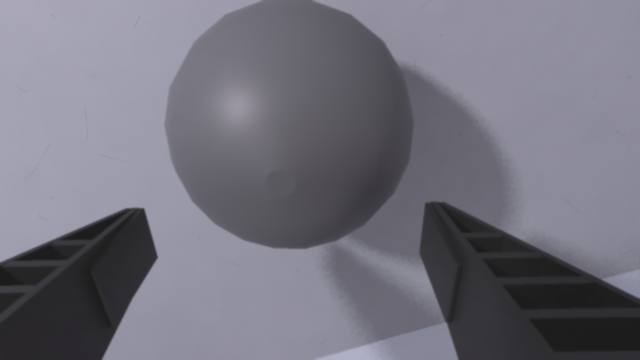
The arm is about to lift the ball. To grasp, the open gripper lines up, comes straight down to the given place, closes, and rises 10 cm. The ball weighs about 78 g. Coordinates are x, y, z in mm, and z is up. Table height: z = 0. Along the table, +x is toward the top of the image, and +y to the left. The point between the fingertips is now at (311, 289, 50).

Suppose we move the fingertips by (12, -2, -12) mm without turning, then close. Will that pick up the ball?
Yes

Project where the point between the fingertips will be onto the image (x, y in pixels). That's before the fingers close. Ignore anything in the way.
(296, 167)

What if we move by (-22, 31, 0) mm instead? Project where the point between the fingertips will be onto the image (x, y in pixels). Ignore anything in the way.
(177, 298)

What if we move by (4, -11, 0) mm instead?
(332, 216)

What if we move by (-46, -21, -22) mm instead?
(354, 301)

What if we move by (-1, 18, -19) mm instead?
(232, 196)
